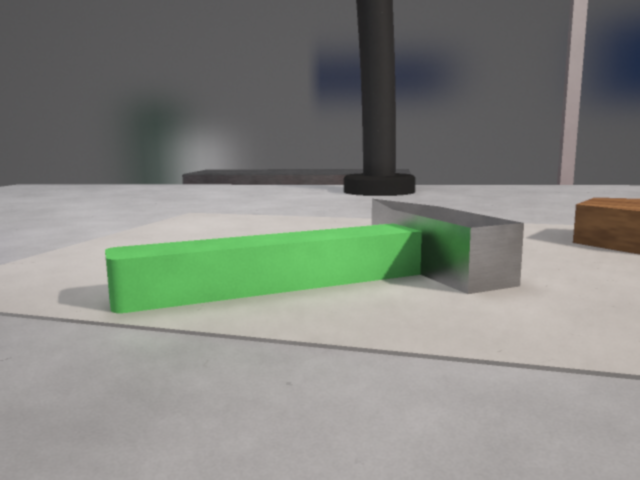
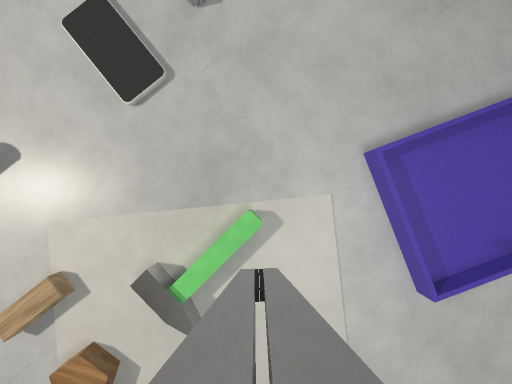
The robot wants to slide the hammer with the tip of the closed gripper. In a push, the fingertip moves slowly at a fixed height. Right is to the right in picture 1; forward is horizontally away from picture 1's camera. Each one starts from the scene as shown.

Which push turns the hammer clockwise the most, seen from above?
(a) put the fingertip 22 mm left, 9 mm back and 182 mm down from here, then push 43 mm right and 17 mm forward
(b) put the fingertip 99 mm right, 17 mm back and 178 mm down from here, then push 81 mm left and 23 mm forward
(b)

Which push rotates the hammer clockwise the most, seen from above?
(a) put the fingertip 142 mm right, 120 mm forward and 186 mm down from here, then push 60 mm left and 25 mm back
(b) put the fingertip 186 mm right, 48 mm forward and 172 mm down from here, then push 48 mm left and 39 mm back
(b)

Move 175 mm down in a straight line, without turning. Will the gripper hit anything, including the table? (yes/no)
yes
